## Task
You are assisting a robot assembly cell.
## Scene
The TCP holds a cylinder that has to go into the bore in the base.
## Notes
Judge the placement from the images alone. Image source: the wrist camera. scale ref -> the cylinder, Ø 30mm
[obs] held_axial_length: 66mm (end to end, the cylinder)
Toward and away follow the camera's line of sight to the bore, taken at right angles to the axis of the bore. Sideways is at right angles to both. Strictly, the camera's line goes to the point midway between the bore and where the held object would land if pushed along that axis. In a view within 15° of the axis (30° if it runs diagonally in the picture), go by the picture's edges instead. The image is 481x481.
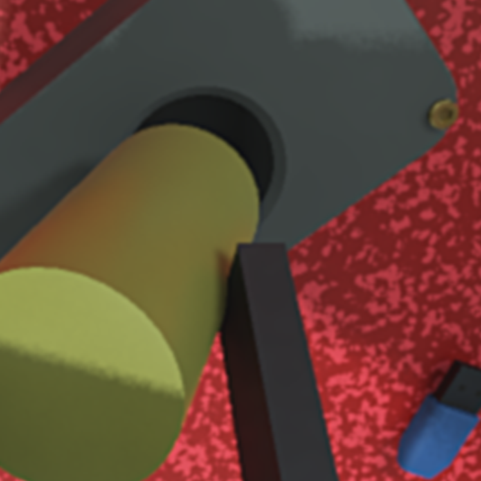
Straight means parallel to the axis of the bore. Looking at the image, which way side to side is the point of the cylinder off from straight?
Right

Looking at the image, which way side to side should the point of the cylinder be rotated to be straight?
Left

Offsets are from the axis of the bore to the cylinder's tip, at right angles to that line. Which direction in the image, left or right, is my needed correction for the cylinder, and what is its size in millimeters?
Right, 7.0 mm

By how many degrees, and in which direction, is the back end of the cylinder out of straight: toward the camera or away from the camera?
10°, toward the camera

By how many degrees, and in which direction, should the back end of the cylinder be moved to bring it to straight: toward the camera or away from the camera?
10°, away from the camera
